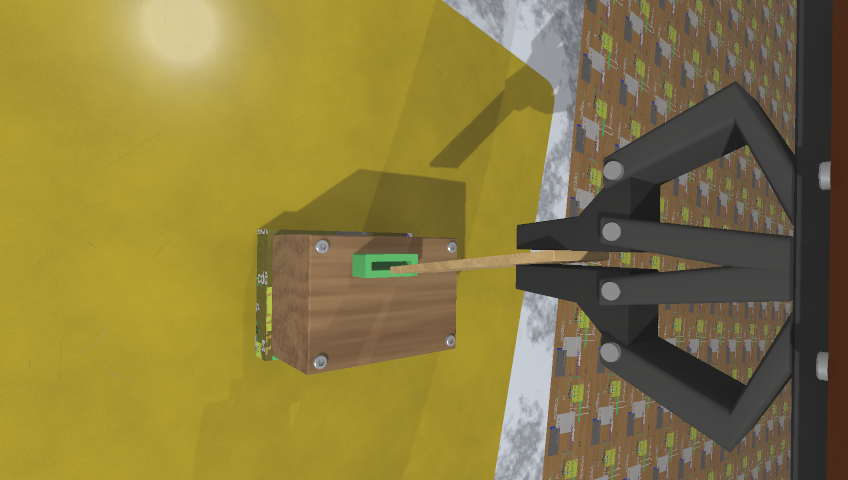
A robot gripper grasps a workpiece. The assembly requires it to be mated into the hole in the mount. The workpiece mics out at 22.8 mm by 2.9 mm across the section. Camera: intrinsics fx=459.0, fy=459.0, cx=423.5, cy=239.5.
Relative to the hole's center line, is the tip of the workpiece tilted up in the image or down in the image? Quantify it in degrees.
Down, 5°
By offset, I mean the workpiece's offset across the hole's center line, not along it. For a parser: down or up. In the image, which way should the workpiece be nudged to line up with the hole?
up
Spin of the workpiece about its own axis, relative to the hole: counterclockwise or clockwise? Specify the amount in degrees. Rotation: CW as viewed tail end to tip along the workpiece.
0°
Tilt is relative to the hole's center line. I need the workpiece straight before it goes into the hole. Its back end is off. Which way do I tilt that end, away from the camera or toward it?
Away from the camera.
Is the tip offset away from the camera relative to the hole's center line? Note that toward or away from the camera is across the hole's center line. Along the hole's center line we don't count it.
No
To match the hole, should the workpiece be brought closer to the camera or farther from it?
Farther
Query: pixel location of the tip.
[412, 269]
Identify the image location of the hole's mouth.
[392, 265]
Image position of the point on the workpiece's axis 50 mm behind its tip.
[483, 263]
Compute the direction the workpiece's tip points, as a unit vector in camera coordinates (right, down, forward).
[-0.52, 0.10, 0.85]
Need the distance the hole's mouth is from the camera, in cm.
22.5 cm
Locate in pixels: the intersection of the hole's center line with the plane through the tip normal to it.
[419, 268]
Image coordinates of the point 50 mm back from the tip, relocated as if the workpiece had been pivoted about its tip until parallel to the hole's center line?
[496, 277]
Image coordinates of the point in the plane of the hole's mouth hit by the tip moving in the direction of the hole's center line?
[385, 267]
